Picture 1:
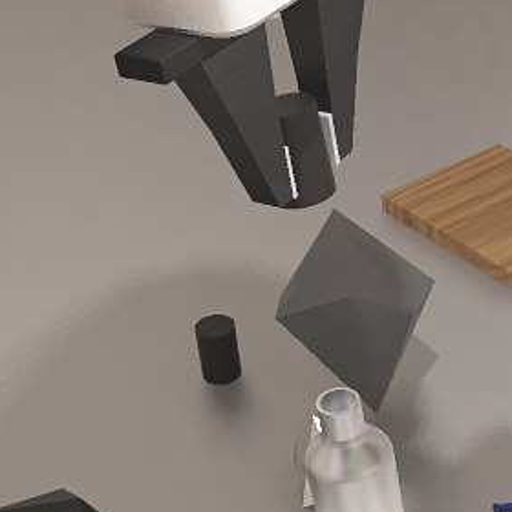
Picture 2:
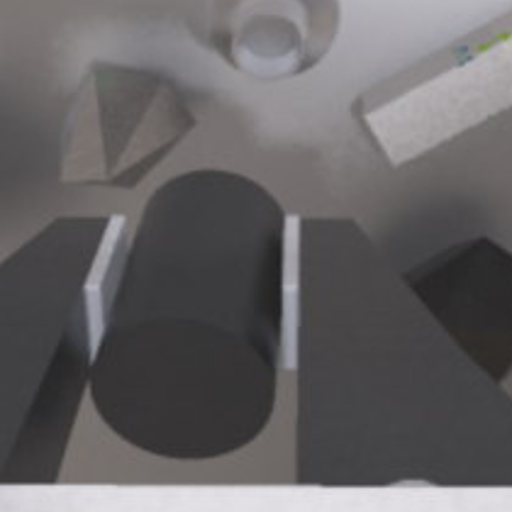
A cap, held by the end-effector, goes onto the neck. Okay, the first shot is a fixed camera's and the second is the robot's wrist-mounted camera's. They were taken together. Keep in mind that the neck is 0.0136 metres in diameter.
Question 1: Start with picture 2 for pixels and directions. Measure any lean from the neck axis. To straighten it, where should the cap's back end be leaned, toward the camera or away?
It should be leaned toward the camera.

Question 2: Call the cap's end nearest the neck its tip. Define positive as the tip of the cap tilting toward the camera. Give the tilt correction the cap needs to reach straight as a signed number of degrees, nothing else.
-6

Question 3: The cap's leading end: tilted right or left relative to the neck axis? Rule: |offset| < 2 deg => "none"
none
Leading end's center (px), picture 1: (305, 195)
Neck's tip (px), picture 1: (337, 400)
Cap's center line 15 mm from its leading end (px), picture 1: (292, 143)
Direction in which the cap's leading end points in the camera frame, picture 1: [0.22, 0.82, 0.53]
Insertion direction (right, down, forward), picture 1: [0.15, 0.77, 0.61]
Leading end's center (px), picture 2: (214, 232)
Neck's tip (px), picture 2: (268, 48)
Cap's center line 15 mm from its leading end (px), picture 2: (197, 316)
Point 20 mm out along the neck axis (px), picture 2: (263, 86)
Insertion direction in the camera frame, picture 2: [0.01, -0.34, 0.94]
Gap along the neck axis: 68.4 mm
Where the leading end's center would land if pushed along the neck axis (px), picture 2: (247, 48)
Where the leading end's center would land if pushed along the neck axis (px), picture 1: (344, 393)
